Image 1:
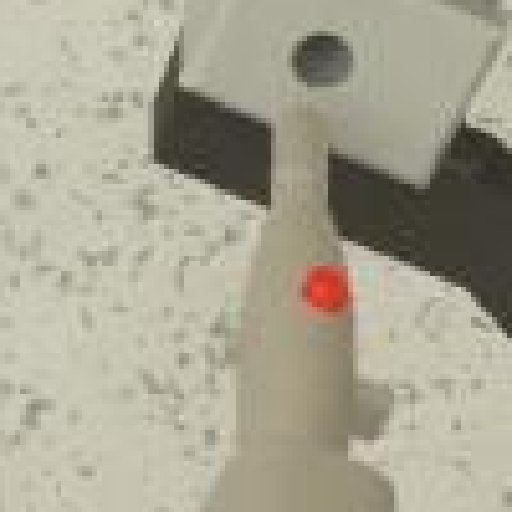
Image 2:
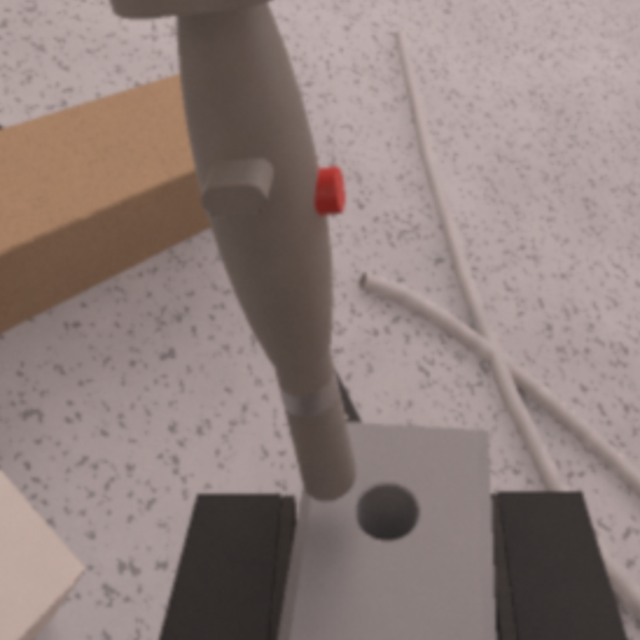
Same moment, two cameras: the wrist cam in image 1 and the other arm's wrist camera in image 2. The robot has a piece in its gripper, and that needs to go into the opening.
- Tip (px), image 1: [301, 125]
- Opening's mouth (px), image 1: [322, 62]
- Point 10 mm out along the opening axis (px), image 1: [327, 125]
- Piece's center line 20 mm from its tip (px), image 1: [297, 319]
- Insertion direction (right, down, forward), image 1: [-0.02, -0.31, 0.95]
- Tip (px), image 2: [330, 477]
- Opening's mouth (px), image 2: [386, 511]
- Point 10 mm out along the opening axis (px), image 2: [387, 387]
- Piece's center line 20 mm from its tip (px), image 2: [270, 222]
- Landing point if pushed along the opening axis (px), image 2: [330, 509]
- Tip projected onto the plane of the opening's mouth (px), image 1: [300, 109]

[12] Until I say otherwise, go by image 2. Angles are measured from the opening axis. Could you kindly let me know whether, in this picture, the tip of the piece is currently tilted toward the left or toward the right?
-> The tip is tilted toward the right.

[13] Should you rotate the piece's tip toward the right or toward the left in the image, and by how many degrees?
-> Toward the left, 9°

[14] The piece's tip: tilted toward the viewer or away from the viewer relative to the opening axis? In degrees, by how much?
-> Away, 1°

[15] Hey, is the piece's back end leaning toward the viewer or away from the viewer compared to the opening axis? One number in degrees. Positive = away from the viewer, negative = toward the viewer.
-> -1

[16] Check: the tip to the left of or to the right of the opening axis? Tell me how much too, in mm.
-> Left, 3.7 mm

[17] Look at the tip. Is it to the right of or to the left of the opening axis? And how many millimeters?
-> Left, 3.7 mm
